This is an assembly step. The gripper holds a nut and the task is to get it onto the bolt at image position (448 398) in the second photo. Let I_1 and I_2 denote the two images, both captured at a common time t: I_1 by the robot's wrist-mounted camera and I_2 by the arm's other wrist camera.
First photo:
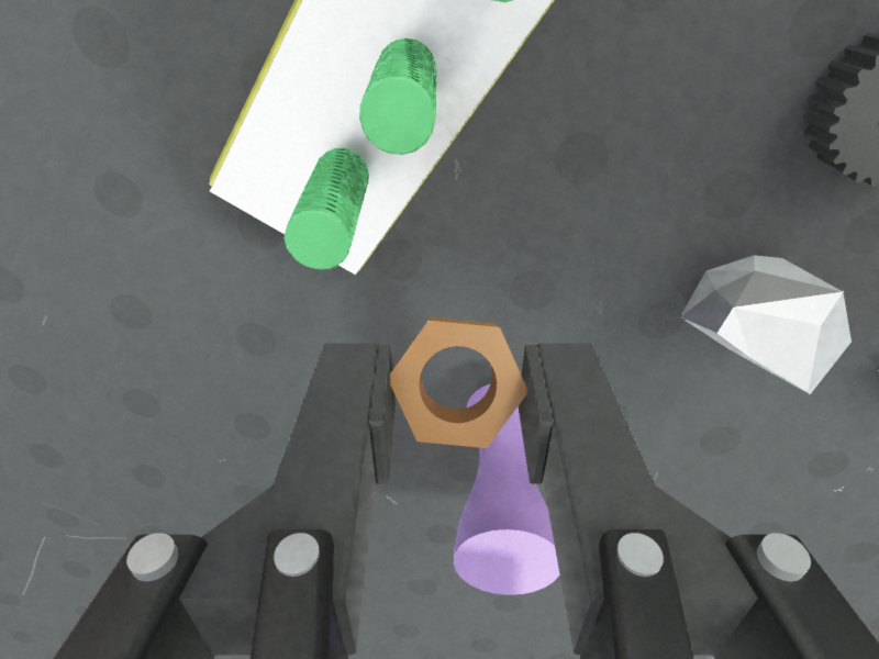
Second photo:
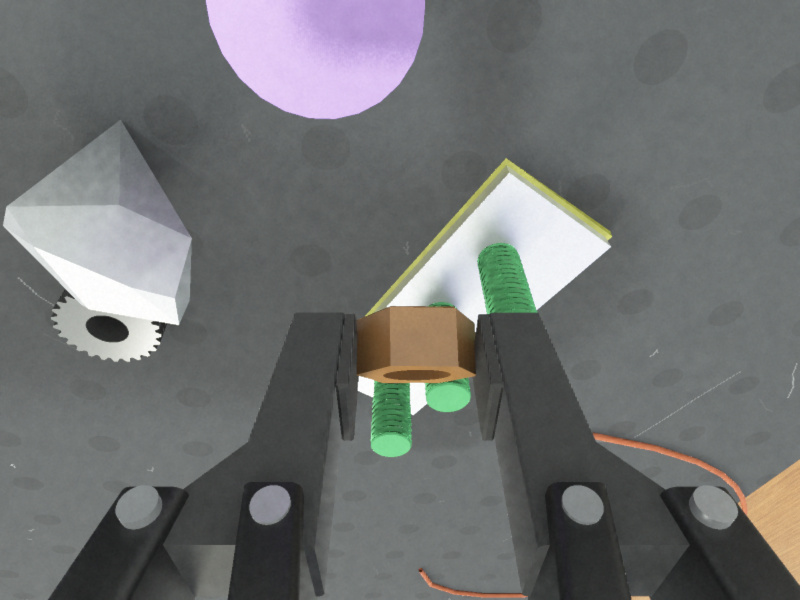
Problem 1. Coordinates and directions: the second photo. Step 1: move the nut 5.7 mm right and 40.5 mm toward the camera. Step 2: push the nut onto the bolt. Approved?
Not yet. That move goes the wrong way. Tilt the nut's rear end 2° right and 32° toward the camera, pivoting on its leading end. Shift the nut 5.7 mm right and 40.5 mm away from the camera. Then push it straight on.
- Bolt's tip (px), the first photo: [397, 117]
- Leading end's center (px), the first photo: [456, 374]
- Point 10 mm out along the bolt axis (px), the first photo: [392, 139]
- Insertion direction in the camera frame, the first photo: [0.00, -0.60, 0.80]
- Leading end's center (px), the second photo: [415, 320]
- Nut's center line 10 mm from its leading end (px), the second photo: [417, 374]
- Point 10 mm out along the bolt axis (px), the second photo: [451, 431]
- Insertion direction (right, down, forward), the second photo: [0.00, -0.65, 0.76]
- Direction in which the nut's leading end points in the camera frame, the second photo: [-0.01, -0.95, 0.30]
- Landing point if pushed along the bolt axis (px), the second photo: [414, 275]
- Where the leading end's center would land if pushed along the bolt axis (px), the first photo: [454, 328]
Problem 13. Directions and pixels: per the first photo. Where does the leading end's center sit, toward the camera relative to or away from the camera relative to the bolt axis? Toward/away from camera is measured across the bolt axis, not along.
Away
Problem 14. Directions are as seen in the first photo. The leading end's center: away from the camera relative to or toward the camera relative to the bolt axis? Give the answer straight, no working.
Away
